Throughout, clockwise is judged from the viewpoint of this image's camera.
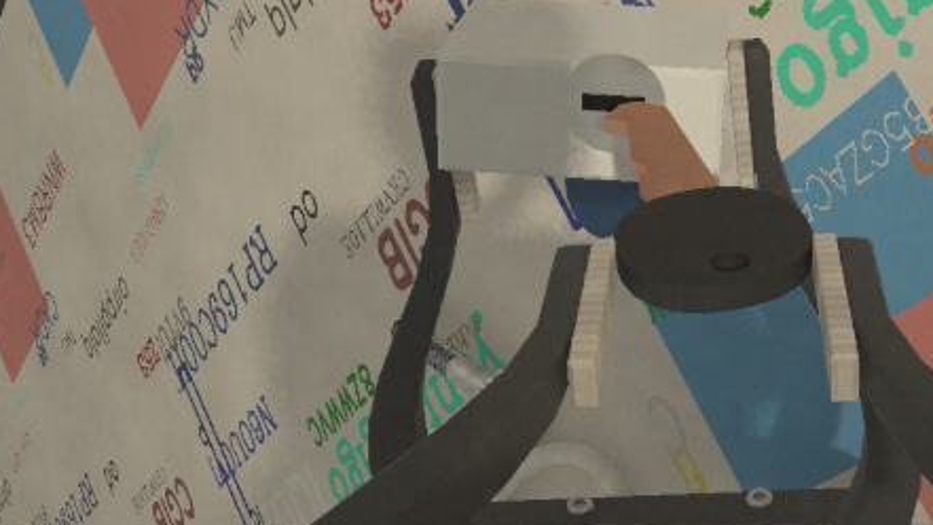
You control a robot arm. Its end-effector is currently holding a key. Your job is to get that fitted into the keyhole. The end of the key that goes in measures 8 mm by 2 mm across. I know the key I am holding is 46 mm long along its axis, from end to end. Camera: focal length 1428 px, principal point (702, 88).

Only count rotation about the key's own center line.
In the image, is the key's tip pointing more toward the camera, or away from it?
Away
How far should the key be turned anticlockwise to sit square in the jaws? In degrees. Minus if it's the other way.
-2
